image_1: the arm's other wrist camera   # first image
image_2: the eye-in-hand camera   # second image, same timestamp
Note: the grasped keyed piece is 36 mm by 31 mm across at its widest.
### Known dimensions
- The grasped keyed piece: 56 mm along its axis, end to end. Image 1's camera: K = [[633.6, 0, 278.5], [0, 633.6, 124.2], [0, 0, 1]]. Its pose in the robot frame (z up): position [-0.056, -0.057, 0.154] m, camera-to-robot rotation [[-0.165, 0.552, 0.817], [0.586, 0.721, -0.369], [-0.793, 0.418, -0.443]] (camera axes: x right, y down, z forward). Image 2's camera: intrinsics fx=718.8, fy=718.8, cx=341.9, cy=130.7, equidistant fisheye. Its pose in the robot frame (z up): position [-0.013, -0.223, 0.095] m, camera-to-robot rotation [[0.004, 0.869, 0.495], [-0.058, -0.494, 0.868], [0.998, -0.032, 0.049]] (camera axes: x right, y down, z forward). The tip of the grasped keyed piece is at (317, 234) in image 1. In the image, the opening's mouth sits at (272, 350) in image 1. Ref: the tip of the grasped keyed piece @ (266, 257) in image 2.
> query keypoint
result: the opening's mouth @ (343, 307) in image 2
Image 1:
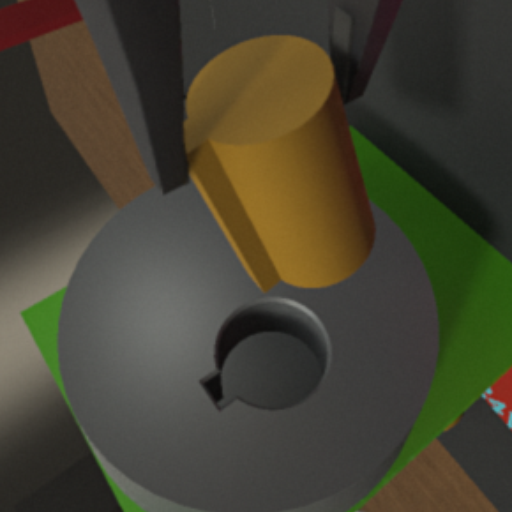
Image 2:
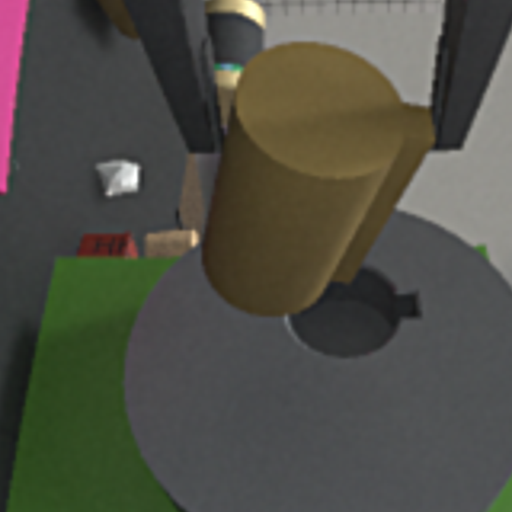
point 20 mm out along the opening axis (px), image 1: (274, 315)
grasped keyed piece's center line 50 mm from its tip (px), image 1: (266, 106)
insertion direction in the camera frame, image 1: [-0.02, 0.70, 0.71]
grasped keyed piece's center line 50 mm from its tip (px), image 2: (314, 126)
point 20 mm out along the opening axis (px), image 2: (344, 264)
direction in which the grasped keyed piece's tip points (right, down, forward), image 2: [-0.26, 0.61, 0.75]
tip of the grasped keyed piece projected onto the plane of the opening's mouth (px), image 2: (275, 329)
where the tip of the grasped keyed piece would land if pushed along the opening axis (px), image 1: (309, 297)

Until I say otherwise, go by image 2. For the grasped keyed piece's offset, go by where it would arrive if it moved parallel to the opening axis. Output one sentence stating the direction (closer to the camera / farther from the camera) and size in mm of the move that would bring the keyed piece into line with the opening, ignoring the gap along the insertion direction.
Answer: Move it 6 mm farther from the camera.

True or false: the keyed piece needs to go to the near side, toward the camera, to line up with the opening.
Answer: False

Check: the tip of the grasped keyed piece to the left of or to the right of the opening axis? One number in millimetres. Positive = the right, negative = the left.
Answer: -19

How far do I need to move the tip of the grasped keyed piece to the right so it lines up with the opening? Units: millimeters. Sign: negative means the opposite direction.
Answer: +19

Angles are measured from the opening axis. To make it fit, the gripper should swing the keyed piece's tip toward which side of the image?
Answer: Right

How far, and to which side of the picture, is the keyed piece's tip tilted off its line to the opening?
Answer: 14° to the left

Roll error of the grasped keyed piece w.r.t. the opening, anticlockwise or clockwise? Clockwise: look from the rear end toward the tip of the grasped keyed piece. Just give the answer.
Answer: clockwise

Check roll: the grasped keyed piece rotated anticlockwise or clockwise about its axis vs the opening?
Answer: clockwise

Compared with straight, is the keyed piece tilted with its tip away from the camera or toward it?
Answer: It's tilted with its tip away from the camera.

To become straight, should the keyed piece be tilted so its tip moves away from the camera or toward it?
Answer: It should be tilted so its tip moves toward the camera.

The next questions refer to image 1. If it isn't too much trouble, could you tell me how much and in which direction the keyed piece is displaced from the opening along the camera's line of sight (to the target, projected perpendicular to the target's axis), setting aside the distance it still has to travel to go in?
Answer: 18 mm away from the camera

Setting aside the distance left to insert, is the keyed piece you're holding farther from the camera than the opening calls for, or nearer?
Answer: Farther

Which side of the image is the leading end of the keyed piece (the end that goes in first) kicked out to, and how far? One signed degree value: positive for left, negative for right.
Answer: -16°
